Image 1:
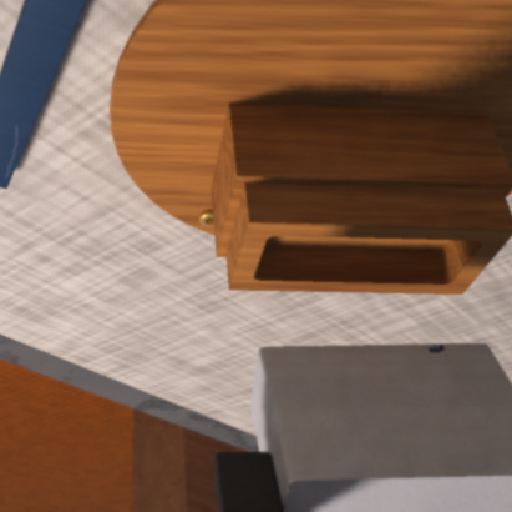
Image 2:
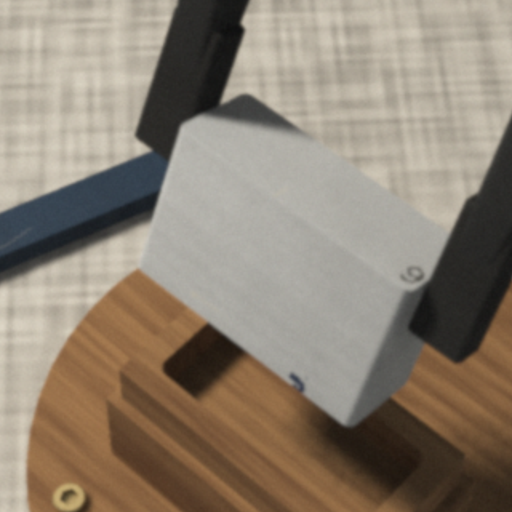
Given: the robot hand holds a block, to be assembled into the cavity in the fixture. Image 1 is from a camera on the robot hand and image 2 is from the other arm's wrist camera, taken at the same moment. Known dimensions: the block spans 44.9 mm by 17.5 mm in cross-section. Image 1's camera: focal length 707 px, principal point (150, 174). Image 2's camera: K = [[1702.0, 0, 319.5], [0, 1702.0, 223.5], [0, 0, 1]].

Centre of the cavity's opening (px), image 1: (364, 261)
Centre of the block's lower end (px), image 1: (367, 377)
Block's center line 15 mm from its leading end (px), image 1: (392, 441)
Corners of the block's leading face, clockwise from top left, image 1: (258, 346), (490, 342), (467, 406), (249, 410)
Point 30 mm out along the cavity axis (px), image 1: (394, 397)
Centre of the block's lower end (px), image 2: (271, 323)
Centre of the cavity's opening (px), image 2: (290, 411)
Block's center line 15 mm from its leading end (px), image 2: (298, 254)
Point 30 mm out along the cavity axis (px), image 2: (297, 318)
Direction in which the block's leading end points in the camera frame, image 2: [-0.29, 0.75, 0.59]
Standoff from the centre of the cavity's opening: 0.026 m
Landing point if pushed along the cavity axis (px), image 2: (267, 402)
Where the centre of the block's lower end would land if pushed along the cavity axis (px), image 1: (343, 264)

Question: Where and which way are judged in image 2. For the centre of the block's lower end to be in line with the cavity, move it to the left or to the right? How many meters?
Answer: 0.004 m right

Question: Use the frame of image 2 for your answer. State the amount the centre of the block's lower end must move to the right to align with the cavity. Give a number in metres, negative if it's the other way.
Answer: 0.004

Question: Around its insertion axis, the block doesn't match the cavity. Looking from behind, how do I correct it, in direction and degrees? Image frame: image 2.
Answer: Clockwise by 2°

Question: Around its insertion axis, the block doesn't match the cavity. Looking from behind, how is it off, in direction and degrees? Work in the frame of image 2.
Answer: Counter-clockwise by 2°

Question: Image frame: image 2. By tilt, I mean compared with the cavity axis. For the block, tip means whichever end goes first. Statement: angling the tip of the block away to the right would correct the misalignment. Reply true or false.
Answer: true

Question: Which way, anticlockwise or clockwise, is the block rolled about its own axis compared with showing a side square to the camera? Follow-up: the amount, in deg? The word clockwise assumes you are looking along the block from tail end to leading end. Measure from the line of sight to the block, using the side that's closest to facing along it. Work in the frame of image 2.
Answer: 24 deg clockwise

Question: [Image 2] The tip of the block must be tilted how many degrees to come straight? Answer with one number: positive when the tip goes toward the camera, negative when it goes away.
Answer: -17°

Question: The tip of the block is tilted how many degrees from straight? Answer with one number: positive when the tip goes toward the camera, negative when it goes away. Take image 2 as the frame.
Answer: +17°

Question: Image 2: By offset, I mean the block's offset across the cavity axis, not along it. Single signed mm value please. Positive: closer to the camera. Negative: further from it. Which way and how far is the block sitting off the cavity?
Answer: -2

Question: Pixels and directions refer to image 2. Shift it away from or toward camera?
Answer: Toward
